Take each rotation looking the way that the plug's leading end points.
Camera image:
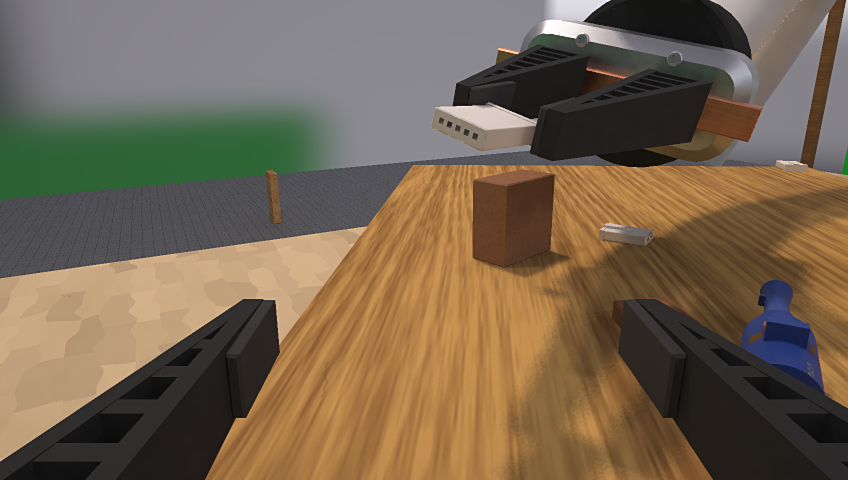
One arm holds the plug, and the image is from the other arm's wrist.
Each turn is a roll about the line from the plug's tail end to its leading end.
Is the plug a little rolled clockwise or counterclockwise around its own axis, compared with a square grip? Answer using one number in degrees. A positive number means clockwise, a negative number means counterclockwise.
-4
